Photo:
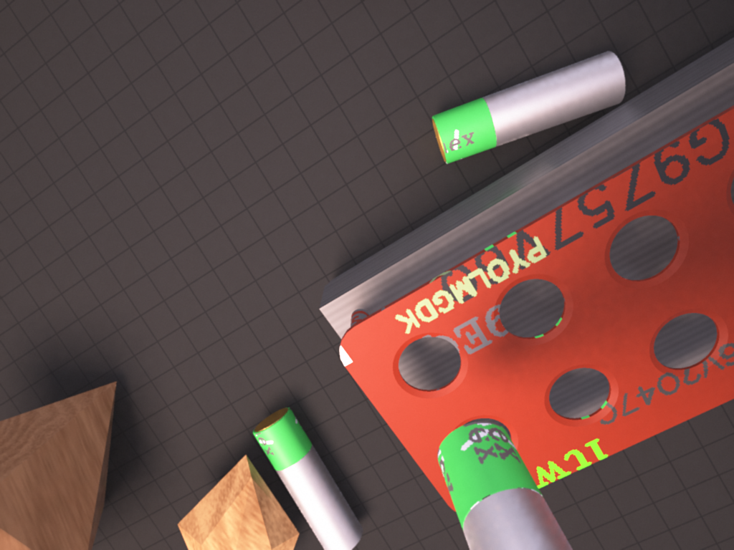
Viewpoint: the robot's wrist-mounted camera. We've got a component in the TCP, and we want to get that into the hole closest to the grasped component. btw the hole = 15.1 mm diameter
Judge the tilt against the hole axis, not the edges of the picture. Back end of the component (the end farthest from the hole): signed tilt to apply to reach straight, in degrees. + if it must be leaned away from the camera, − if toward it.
-10°
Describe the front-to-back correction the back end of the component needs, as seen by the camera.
Leaning toward the camera
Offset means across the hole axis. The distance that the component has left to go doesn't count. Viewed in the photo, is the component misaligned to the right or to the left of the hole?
Right
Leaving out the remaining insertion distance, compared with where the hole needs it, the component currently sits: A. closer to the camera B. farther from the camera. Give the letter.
B
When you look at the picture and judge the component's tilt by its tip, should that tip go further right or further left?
The tip should go further right.
